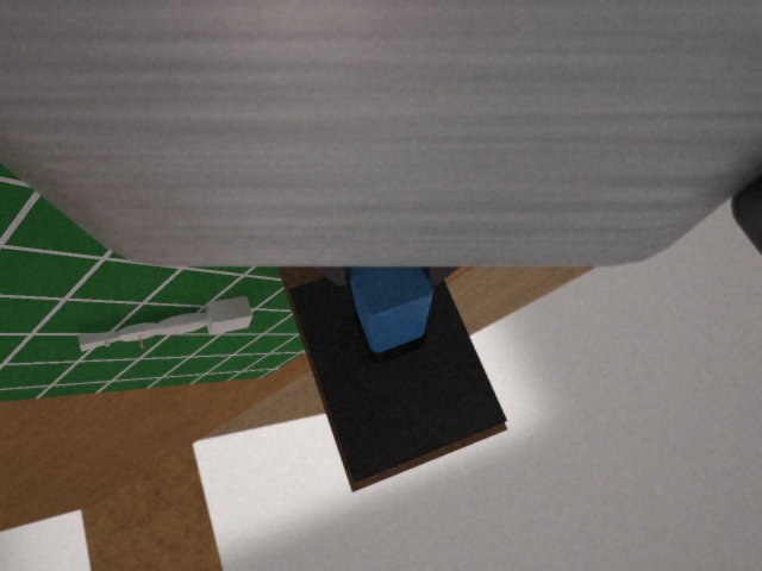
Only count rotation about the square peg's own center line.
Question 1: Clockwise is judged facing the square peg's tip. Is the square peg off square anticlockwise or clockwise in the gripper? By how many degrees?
21° clockwise
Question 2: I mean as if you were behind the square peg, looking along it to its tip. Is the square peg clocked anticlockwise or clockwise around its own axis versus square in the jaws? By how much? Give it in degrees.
21° anticlockwise
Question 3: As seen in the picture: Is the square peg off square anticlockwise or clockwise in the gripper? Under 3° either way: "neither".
Anticlockwise
